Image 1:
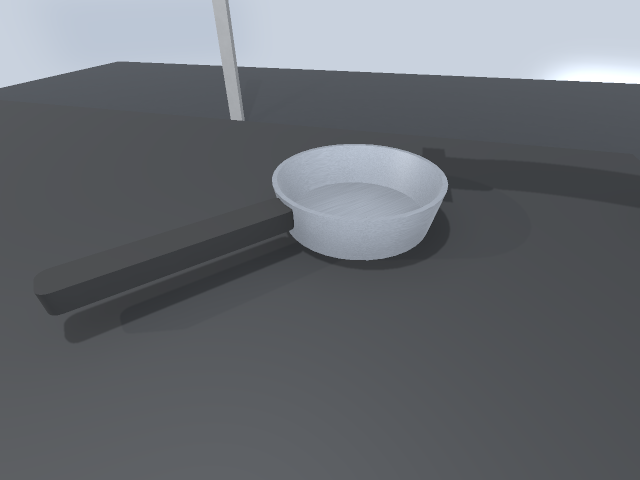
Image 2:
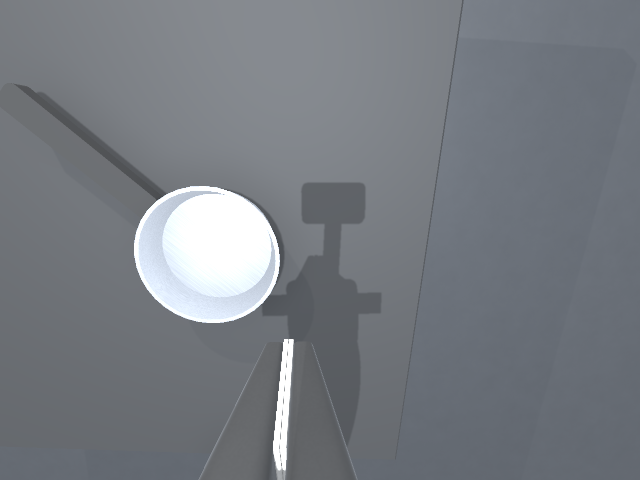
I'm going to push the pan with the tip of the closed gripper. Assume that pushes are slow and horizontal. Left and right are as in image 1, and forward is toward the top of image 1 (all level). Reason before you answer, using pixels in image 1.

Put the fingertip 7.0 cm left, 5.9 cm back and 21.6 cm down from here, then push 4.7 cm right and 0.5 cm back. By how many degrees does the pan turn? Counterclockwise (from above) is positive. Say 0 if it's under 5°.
Center of mass: (342, 207)
Path: (262, 194) to (317, 196)
Looking along the push, its line passes 3.1 cm left of the center of mass.
Pushing on the left turns it clockwise.
Answer: -16
